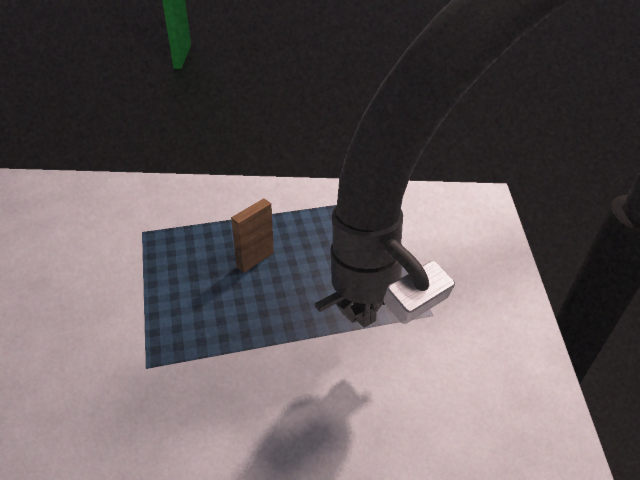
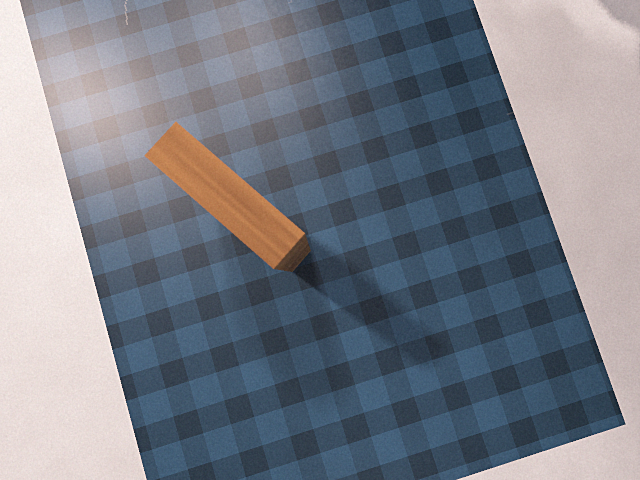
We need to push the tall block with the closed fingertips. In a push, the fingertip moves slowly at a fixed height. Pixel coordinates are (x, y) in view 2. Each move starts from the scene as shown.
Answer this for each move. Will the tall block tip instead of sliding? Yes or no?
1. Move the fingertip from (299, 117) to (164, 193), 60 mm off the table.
Yes
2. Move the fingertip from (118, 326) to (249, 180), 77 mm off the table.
Yes
